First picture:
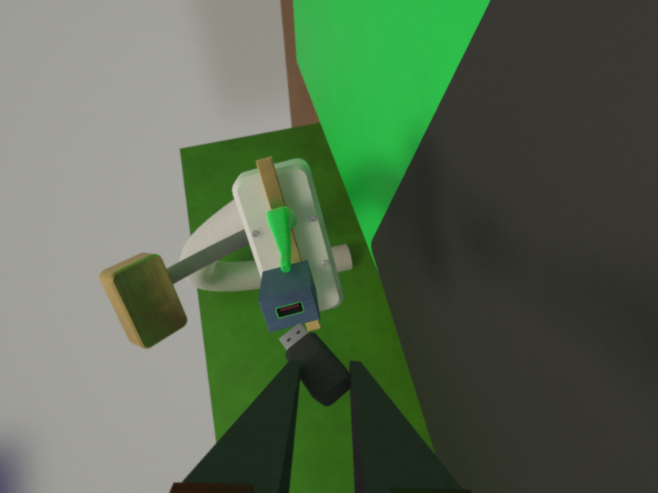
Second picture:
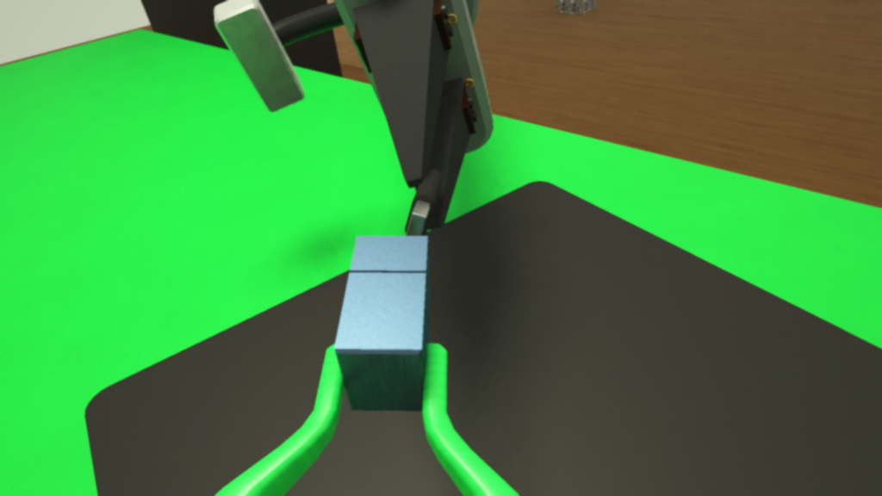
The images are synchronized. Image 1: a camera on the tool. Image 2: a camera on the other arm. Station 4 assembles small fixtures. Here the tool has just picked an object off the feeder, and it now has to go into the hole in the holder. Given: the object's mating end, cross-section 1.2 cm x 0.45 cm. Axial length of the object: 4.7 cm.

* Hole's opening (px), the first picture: (289,310)
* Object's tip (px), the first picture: (291,333)
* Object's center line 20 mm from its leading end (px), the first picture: (308,355)
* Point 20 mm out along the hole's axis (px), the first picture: (289,331)
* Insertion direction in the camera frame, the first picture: [-0.09, -0.33, 0.94]
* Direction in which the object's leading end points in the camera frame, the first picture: [-0.43, -0.28, 0.86]
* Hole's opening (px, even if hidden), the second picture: (395,268)
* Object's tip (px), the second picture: (414,232)
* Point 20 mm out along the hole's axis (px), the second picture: (401,222)
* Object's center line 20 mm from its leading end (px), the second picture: (422,209)
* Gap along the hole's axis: 0.0148 m
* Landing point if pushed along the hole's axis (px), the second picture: (411,267)
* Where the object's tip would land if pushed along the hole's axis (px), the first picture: (291,317)
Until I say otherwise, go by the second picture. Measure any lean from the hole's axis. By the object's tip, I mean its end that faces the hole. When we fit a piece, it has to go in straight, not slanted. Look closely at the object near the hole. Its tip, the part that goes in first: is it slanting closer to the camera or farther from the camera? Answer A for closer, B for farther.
A
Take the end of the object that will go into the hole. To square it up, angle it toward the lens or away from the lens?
Away from the lens
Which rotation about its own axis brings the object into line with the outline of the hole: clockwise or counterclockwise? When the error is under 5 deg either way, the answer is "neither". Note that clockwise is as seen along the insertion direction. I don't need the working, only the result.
Clockwise
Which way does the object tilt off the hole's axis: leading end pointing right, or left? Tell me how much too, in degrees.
6.4 deg left
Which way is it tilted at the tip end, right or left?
left
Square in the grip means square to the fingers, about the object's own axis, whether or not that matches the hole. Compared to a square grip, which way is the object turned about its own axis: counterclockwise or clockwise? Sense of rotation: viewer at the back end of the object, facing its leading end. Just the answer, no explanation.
Counterclockwise
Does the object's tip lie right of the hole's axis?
Yes
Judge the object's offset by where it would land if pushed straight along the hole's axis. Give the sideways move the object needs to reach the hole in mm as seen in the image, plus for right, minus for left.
-4.3 mm
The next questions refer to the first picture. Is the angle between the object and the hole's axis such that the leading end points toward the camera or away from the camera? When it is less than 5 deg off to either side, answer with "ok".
ok
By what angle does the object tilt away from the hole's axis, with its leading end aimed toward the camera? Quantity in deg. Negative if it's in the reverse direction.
-1.4
